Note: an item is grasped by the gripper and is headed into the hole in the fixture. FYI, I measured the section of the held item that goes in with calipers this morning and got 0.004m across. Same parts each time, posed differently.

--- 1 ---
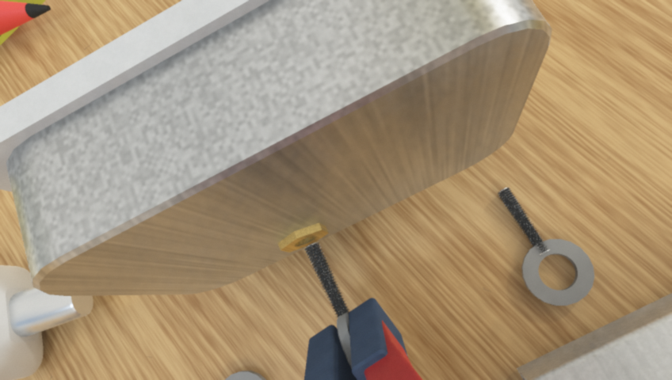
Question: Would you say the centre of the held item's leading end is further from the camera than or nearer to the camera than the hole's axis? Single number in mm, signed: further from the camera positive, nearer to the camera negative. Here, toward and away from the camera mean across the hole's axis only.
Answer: 3
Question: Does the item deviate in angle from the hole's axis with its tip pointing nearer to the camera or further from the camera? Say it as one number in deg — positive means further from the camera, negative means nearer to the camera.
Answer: -4
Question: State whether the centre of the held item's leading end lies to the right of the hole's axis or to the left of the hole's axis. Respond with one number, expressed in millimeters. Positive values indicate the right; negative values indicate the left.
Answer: 1
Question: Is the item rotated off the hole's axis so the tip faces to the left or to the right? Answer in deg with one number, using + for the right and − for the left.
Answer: -2
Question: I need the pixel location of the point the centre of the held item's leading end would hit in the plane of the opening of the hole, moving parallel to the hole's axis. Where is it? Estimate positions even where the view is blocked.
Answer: [310, 242]

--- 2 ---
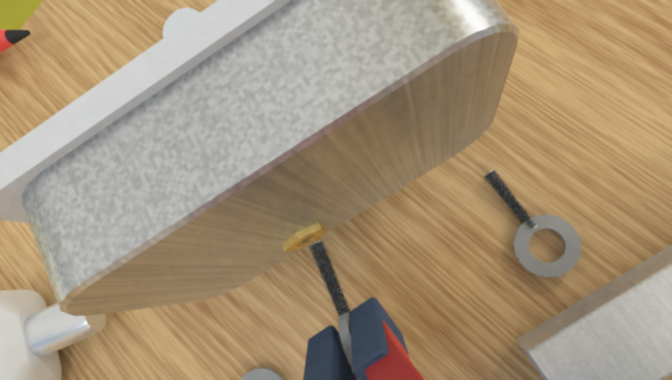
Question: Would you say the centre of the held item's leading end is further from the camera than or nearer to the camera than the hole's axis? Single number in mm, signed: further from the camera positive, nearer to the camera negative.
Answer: -2
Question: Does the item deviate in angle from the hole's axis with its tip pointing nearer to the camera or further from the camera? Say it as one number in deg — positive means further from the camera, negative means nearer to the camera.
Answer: -3
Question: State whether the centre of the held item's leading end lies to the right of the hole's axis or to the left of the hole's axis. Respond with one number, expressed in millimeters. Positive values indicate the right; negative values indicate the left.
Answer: 2
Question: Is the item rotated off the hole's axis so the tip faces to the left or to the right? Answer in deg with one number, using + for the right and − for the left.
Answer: 6
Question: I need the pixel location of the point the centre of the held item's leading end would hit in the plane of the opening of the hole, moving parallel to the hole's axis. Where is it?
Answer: [311, 235]

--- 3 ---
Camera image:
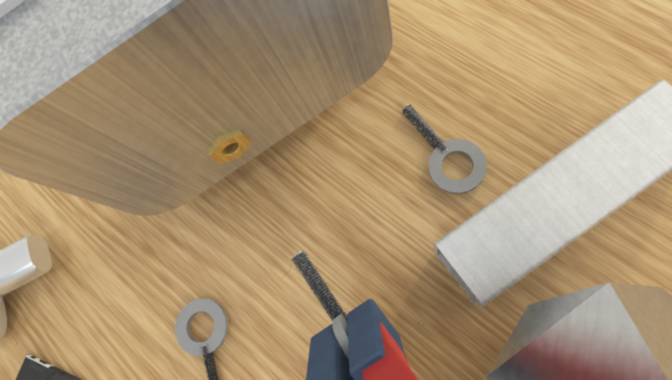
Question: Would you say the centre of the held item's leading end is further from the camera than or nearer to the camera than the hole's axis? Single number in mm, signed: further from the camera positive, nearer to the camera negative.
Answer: -1
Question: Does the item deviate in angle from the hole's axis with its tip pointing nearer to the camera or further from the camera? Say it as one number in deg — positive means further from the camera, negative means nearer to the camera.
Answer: 1
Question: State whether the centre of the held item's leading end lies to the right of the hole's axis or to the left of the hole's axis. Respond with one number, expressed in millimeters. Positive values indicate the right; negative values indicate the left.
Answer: 1
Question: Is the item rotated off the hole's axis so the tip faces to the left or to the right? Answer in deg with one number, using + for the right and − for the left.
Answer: -3
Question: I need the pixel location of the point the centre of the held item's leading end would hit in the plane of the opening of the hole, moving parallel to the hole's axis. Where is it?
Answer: [233, 146]

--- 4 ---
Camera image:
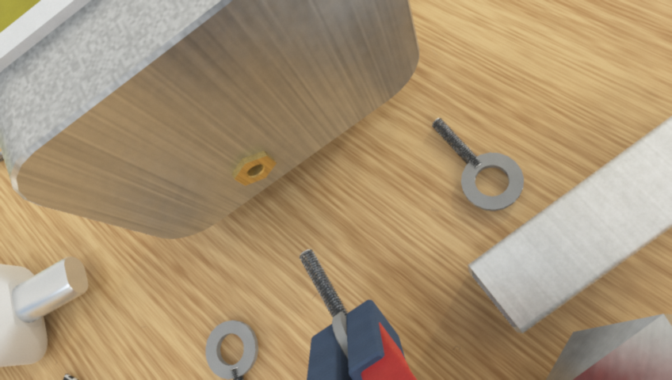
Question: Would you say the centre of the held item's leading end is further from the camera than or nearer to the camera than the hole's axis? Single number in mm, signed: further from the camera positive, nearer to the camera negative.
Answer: 3
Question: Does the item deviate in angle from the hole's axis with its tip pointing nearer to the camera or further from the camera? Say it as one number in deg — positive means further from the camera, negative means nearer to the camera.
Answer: 5
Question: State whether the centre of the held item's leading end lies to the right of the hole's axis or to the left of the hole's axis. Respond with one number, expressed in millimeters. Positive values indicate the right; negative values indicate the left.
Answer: 0
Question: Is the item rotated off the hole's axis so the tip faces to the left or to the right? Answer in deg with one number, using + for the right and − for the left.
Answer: 1
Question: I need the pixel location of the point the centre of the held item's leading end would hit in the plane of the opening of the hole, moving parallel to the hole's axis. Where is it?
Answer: [260, 175]

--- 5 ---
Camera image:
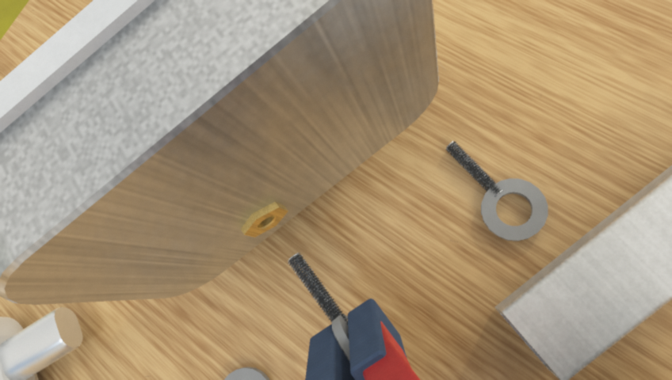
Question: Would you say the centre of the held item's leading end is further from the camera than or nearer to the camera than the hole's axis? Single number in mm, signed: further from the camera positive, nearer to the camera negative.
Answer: 3
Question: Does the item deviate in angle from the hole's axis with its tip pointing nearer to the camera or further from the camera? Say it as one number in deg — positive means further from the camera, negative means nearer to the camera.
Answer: -1
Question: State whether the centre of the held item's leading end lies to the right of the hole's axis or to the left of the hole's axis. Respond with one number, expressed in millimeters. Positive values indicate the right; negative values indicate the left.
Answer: 1
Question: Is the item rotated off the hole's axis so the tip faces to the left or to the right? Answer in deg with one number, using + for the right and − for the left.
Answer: -2
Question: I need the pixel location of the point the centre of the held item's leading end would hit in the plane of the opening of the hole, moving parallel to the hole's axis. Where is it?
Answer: [271, 224]

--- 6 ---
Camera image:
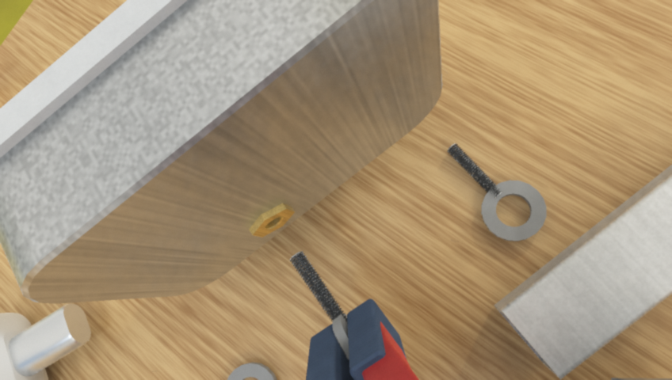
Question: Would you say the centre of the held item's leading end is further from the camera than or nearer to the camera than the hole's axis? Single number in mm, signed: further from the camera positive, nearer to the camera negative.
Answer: 0
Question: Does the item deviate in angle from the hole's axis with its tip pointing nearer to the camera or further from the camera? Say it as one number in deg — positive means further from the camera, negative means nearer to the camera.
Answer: 0
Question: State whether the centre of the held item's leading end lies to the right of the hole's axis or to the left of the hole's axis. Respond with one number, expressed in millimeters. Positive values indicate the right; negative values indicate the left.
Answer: 0
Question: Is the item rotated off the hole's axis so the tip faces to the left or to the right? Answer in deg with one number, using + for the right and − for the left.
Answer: -1
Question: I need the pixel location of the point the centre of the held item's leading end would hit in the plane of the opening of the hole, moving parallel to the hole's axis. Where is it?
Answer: [274, 222]

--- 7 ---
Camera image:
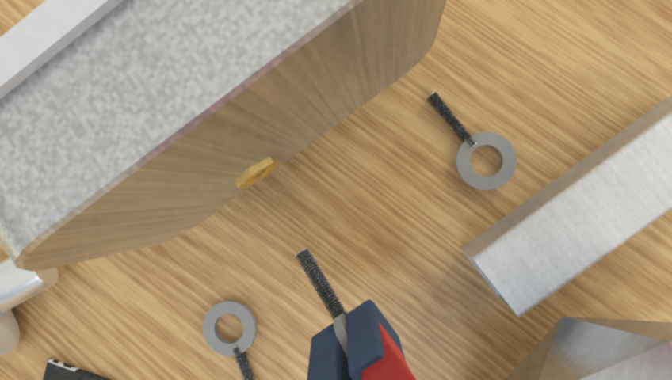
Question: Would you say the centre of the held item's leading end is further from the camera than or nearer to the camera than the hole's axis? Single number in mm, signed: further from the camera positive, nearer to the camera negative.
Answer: 1
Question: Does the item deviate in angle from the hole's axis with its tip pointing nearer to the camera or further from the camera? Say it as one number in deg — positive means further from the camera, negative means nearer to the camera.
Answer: 14
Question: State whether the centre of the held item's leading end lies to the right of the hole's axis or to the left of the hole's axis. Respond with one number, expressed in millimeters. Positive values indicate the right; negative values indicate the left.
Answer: -2
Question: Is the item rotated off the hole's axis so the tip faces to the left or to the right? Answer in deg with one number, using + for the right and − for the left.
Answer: 3
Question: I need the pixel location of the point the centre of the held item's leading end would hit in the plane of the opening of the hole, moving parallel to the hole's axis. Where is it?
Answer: [252, 180]

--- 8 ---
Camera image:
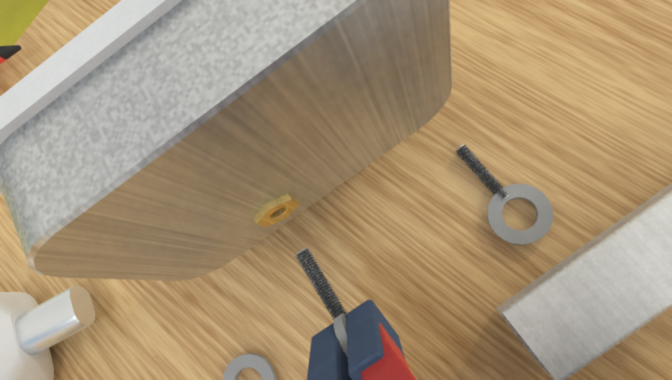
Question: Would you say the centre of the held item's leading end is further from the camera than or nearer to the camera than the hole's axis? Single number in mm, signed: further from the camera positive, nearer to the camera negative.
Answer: 0
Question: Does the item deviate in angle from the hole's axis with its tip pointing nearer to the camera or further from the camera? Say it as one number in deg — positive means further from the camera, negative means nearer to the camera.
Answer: 0
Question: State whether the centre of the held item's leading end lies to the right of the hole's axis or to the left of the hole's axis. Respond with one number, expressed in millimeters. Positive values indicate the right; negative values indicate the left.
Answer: 0
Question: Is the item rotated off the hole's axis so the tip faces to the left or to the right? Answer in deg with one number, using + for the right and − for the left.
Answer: 0
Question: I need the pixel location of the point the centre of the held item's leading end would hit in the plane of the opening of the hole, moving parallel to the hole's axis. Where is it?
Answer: [278, 213]
